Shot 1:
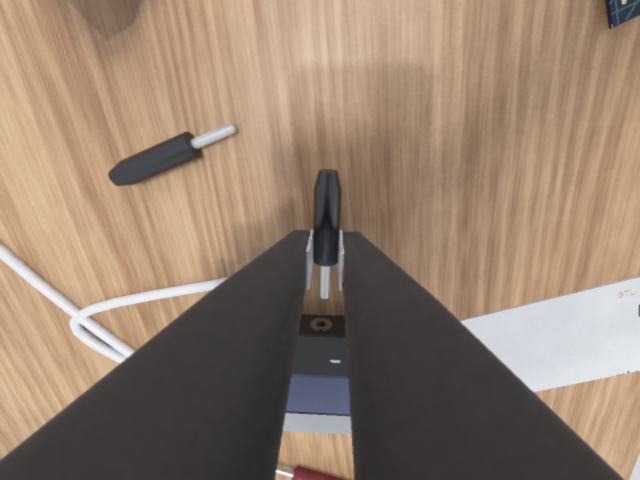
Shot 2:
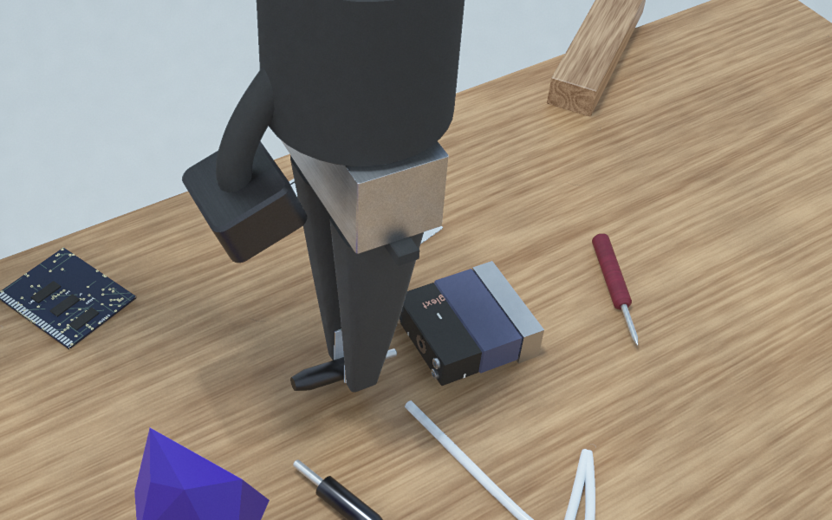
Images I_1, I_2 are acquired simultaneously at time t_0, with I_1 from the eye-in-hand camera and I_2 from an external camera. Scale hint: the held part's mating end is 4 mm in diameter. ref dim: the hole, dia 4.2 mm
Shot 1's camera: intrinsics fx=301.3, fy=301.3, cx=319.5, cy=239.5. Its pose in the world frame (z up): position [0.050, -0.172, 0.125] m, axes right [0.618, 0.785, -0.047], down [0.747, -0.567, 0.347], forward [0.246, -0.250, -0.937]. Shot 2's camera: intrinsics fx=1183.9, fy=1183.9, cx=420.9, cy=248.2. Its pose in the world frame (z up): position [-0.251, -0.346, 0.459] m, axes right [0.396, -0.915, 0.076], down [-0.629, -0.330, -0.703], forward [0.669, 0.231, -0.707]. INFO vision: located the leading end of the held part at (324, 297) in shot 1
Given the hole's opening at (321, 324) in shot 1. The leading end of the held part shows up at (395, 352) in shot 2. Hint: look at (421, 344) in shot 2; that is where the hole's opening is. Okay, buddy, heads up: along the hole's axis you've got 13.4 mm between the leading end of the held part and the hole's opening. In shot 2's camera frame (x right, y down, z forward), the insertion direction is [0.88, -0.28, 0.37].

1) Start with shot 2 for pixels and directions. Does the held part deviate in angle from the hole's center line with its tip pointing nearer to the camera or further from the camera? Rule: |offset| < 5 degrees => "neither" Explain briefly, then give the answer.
Tip at (395, 352)
50 mm back along its center line: (302, 381)
If it were straight, that would be at (302, 385)
The difference has a component of 1.0 px nearer to the camera
At about 0.53 px/mm, that's 1.0 / 0.53 = 1.9 mm
Its rear end leans asin(1.9 / 50) = 2° that way, so its tip points further from the camera
So: neither

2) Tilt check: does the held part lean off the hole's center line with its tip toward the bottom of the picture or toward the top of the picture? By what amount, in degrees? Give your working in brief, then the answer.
Tip at (395, 352)
50 mm back along its center line: (302, 381)
If it were straight, that would be at (302, 385)
The difference has a component of 3.5 px toward the top of the picture
At about 2.11 px/mm, that's 3.5 / 2.11 = 1.7 mm
Its rear end leans asin(1.7 / 50) = 2° that way, so its tip points toward the bottom of the picture
So: Down, 2 degrees
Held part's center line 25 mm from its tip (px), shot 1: (326, 244)
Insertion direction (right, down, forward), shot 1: [-0.02, 0.94, 0.35]
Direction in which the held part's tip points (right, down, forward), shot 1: [-0.02, 0.92, 0.39]
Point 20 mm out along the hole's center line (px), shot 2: (384, 356)
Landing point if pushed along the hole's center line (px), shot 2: (419, 343)
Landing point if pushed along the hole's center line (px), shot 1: (323, 323)

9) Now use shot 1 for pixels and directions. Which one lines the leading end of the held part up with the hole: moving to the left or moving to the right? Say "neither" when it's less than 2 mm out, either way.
neither

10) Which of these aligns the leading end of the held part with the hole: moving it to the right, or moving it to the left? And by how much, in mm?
Left, 1.2 mm
